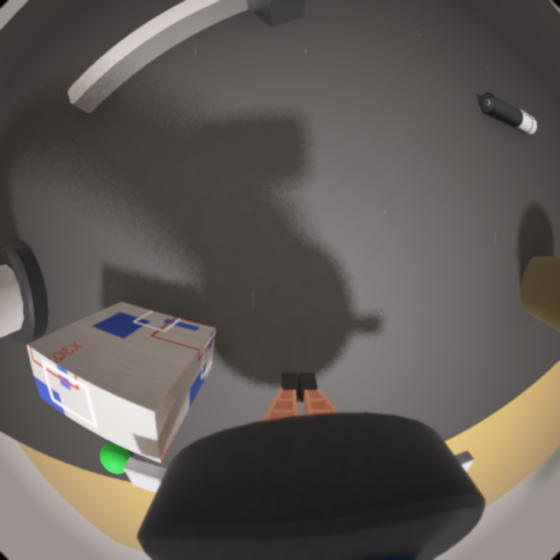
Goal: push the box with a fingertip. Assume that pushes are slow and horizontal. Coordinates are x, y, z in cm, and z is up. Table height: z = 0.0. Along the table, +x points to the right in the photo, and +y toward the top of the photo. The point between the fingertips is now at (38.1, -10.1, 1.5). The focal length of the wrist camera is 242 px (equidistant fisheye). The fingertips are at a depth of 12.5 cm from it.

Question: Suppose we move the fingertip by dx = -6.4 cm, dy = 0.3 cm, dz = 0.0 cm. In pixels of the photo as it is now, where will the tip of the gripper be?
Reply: (185, 368)

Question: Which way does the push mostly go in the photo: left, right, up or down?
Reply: left

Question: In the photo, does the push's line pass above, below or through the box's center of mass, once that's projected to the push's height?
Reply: Below it

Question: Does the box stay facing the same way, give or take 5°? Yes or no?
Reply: No

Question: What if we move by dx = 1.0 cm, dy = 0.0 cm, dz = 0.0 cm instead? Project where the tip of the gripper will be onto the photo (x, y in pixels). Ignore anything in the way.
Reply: (315, 378)

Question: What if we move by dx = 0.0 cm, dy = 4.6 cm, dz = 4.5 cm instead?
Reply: (311, 330)

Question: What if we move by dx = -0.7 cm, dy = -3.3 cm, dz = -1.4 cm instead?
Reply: (284, 408)

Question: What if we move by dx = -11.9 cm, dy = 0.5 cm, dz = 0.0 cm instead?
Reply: (111, 355)

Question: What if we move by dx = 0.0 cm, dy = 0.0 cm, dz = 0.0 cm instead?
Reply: (297, 378)
